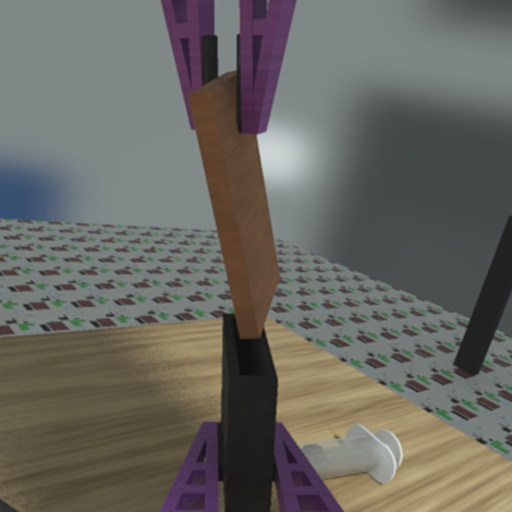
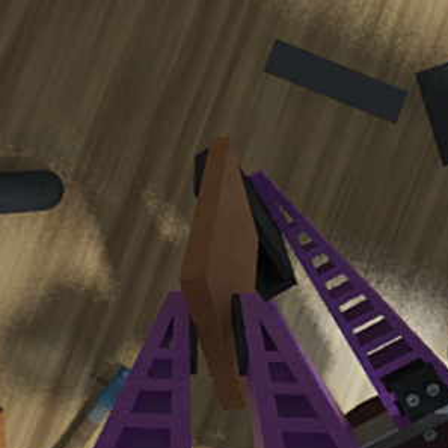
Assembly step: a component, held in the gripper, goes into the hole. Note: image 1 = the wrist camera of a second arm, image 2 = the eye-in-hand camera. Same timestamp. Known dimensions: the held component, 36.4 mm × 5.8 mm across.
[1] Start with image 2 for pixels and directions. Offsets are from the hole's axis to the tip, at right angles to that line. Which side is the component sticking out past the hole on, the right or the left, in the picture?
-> left
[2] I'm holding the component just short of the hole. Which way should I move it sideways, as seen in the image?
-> Right.
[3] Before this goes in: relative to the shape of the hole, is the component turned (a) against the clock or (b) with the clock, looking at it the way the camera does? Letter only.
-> b
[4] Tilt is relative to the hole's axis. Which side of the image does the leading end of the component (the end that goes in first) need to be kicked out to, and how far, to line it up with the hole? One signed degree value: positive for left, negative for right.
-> 9°
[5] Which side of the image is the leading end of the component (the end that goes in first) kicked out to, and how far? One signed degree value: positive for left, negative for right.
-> -9°
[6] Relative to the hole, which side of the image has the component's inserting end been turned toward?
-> Right
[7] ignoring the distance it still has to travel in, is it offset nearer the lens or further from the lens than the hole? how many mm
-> nearer the lens, 17.8 mm
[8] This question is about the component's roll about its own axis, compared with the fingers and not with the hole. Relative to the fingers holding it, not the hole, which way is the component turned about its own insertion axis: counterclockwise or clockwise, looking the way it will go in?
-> Counterclockwise
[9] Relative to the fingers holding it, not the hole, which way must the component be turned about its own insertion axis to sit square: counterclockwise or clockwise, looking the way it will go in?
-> Clockwise
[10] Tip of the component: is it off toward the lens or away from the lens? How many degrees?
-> Toward the lens, 11°
